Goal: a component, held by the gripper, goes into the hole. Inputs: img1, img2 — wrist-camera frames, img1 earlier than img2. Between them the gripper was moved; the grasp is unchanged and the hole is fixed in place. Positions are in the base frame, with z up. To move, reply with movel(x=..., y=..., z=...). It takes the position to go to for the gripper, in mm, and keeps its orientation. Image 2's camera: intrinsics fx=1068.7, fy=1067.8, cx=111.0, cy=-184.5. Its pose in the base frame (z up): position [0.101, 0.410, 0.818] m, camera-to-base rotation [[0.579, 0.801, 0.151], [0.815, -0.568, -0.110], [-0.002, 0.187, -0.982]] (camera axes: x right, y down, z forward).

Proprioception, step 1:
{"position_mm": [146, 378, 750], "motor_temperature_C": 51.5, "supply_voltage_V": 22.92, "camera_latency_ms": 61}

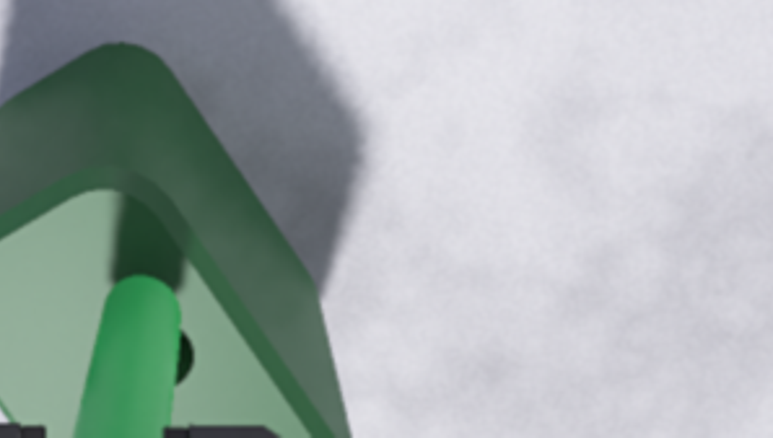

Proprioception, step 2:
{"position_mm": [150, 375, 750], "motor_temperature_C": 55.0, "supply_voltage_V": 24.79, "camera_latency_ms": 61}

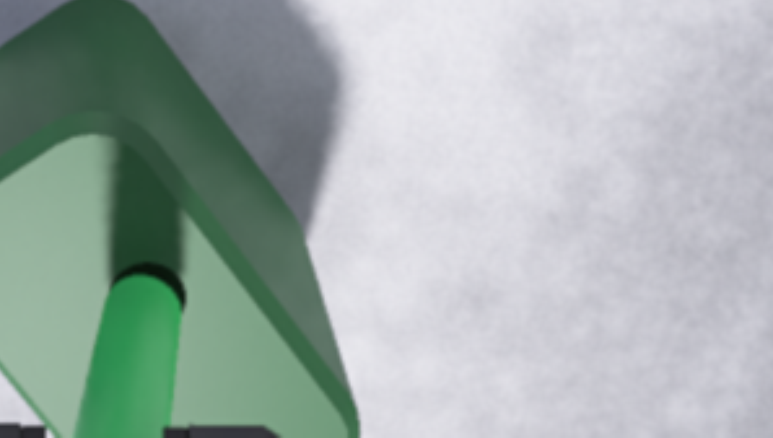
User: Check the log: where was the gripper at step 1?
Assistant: [146, 378, 750]

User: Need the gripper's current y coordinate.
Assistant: 375 mm

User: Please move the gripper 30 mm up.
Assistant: movel(x=150, y=375, z=780)

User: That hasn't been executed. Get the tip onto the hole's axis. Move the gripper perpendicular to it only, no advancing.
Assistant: movel(x=151, y=375, z=750)
